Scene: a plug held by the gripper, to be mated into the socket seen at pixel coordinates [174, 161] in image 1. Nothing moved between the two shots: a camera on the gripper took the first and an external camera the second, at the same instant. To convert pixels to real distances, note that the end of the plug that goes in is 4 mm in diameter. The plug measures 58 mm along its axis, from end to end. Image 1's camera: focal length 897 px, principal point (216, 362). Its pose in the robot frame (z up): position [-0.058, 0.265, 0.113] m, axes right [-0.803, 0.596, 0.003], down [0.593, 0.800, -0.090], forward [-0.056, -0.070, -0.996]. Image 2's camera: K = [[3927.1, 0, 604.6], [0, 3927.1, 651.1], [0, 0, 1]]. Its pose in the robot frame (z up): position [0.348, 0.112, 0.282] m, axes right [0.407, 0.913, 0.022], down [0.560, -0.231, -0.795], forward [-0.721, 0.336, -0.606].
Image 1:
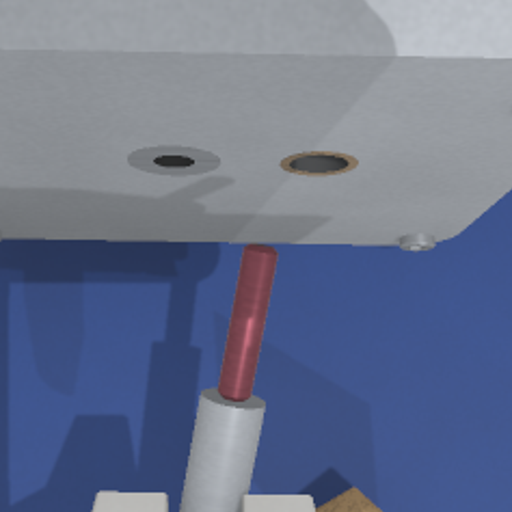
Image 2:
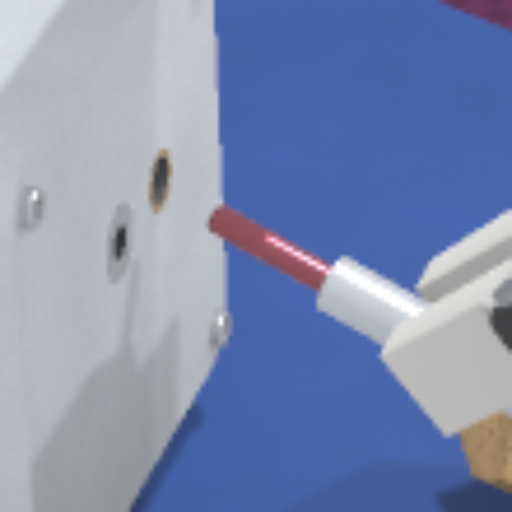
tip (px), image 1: (261, 245)
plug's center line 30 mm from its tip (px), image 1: (215, 493)
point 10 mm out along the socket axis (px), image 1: (172, 248)
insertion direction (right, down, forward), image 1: [0.02, -1.00, 0.09]
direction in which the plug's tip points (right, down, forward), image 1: [0.17, -0.96, -0.23]
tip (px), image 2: (213, 216)
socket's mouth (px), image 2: (119, 242)
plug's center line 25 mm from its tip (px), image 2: (377, 308)
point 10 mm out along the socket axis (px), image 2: (193, 253)
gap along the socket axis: 9.4 mm
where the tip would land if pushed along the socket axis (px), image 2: (145, 206)
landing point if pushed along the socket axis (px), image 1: (263, 163)

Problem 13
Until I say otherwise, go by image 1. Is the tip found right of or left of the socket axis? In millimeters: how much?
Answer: right, 10.0 mm

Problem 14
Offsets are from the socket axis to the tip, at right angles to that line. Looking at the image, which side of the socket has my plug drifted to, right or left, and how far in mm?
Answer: Right, 10.0 mm

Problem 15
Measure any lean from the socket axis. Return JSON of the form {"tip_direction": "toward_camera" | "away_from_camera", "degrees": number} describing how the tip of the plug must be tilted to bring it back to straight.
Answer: {"tip_direction": "away_from_camera", "degrees": 19}

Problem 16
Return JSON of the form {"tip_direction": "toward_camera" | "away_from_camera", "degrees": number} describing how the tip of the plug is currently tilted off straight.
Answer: {"tip_direction": "toward_camera", "degrees": 19}

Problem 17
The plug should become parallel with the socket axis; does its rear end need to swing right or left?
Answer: right

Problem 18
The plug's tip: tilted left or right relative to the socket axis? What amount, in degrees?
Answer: right, 9 deg
